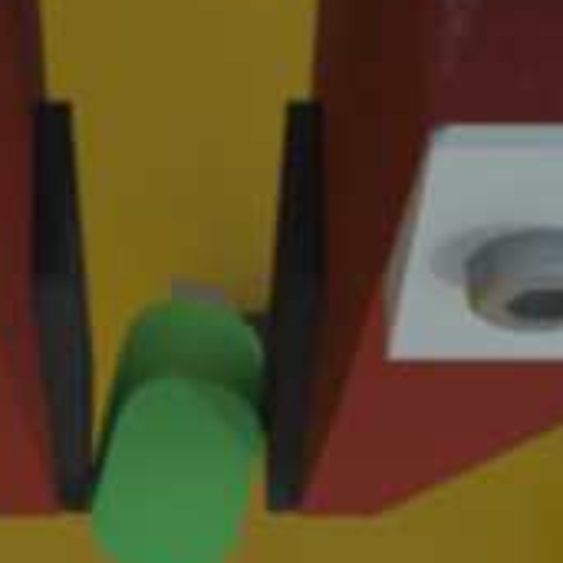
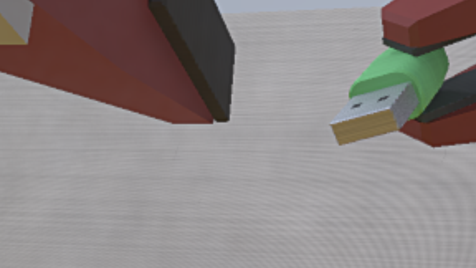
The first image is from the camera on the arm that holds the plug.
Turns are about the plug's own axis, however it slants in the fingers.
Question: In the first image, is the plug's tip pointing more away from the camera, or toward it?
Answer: away
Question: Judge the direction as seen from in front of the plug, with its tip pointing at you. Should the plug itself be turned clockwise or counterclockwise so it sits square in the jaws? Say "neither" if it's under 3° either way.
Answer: clockwise
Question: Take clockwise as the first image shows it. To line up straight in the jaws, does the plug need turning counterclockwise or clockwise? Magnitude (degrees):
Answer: counterclockwise, 15°
